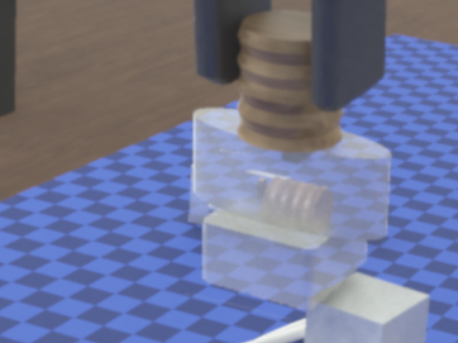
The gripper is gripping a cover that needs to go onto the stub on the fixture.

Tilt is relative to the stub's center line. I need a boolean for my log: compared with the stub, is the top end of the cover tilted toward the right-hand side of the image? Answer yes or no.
no
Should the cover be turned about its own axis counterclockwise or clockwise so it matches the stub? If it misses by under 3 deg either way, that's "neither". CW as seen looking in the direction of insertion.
Clockwise
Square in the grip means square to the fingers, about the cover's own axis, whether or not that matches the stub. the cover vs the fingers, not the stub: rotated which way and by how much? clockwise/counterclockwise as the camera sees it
counterclockwise, 4°
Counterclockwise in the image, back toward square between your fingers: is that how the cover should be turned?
No
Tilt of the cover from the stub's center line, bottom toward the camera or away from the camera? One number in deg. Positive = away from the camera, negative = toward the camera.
+5
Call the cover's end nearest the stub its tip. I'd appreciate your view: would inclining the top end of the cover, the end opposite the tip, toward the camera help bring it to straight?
No
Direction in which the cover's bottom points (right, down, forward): [-0.07, 0.94, 0.35]
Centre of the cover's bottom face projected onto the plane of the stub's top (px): [285, 276]
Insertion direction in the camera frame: [-0.10, 0.96, 0.26]
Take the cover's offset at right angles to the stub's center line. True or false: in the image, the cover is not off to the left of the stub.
False
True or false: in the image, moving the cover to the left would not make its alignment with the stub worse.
False
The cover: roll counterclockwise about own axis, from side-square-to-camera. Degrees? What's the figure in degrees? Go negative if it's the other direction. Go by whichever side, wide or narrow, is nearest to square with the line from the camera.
-29
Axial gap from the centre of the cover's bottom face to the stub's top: 1 mm
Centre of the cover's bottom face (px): [286, 270]
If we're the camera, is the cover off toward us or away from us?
away from us
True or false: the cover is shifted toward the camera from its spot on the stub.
False
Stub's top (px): [369, 297]
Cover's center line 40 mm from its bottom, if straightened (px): [301, 44]
